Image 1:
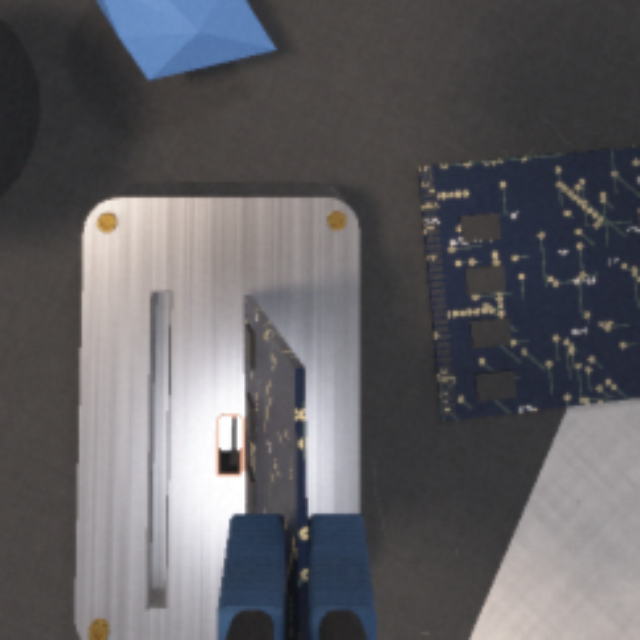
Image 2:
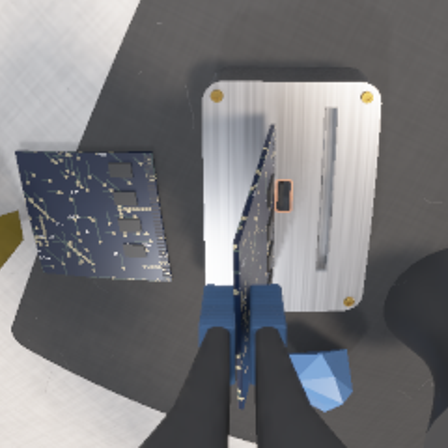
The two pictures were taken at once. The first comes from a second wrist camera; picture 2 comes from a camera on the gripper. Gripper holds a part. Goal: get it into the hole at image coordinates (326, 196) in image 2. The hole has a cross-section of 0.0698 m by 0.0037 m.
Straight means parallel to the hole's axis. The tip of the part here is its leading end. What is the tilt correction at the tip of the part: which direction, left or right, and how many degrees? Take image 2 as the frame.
Left, 7°
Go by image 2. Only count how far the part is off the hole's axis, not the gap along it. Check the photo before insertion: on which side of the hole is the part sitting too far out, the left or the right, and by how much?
The left, 20 mm
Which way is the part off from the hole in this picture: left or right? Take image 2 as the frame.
left
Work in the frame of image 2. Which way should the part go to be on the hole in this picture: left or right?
right
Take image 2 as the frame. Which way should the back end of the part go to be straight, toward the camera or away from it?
Toward the camera, by 6°.
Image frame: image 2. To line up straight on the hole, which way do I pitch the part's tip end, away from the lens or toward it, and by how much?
Away from the lens, 6°
